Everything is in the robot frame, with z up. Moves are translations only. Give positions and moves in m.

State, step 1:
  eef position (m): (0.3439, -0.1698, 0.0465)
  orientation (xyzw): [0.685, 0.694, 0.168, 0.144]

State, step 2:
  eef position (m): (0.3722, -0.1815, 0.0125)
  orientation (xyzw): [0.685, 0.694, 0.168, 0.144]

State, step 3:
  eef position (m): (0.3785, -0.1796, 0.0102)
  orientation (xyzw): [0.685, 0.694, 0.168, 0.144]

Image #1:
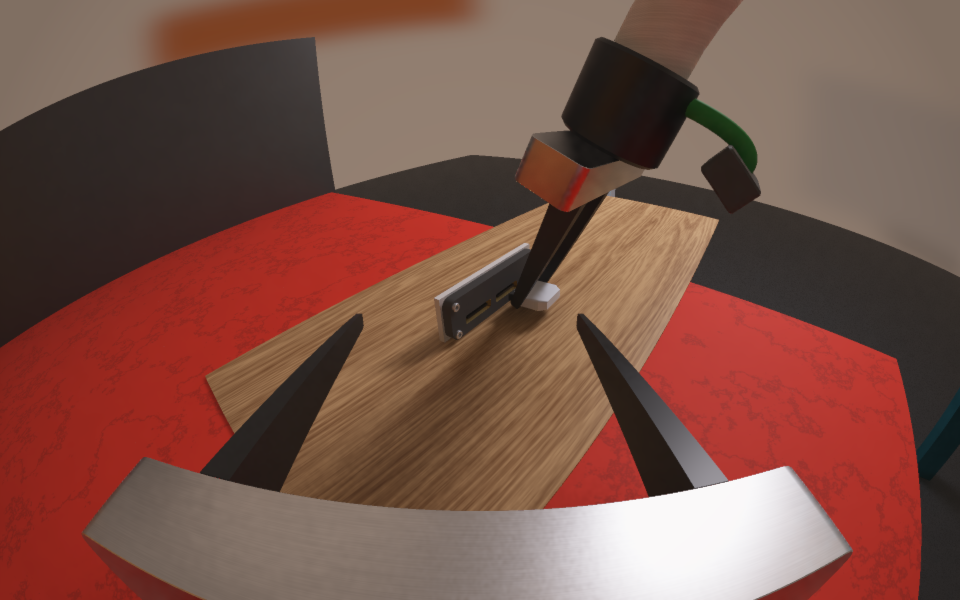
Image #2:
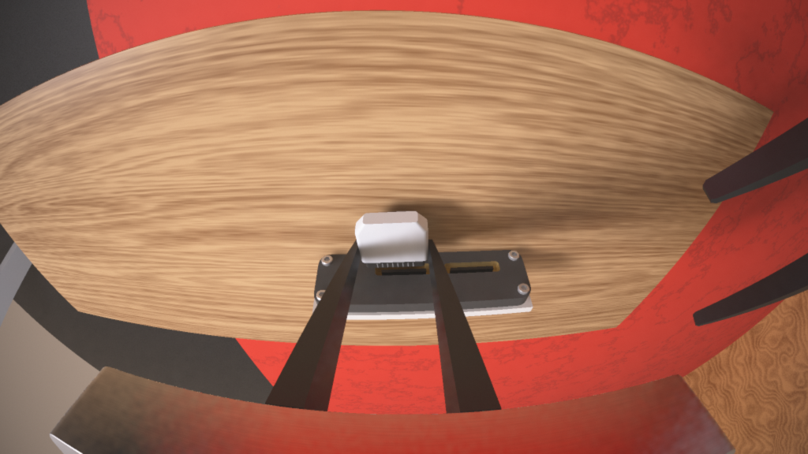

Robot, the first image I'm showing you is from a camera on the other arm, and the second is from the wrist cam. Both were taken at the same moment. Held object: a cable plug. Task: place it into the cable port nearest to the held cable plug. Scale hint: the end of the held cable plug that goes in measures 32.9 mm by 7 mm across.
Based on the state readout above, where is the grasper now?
(0.3785, -0.1796, 0.0102)

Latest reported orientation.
[0.685, 0.694, 0.168, 0.144]

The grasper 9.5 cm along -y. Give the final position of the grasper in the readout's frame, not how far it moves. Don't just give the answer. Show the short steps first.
Now at (0.3785, -0.1796, 0.0102)
Move by (0.0000, -0.0950, 0.0000)
x: 0.3785 + 0.0000 = 0.3785
y: -0.1796 - 0.0950 = -0.2746
z: 0.0102 + 0.0000 = 0.0102
Answer: (0.3785, -0.2746, 0.0102)
